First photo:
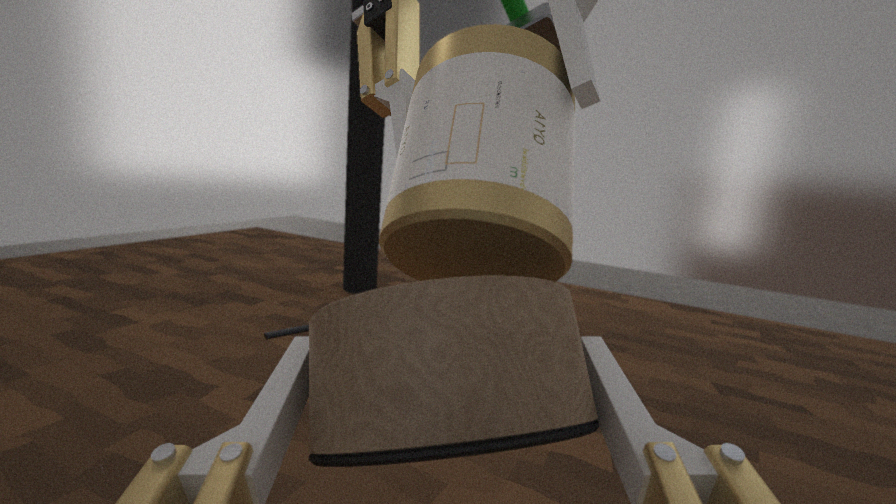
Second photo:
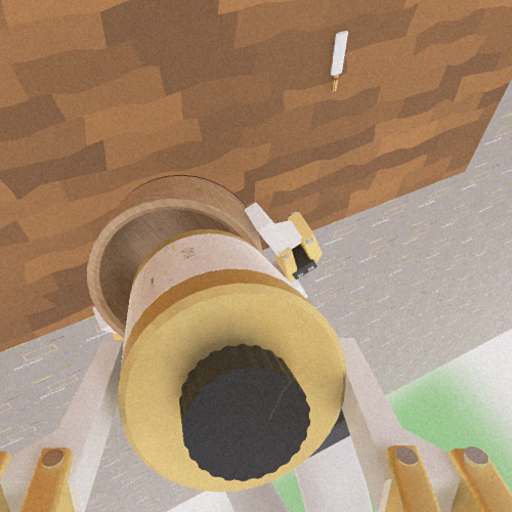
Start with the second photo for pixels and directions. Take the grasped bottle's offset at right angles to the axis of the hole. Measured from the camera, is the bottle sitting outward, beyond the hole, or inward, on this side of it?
Inward
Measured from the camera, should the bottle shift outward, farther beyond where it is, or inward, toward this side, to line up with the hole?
Outward
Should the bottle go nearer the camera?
No
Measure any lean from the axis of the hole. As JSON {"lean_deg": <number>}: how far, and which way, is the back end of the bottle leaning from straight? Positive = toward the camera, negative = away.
{"lean_deg": 13}
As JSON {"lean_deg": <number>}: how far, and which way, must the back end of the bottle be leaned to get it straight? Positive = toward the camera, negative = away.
{"lean_deg": -13}
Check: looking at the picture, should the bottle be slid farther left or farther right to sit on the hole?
Farther left
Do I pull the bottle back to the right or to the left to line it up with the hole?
left
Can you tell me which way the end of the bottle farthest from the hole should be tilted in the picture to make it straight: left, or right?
Left
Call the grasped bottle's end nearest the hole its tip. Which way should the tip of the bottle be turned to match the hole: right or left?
Right
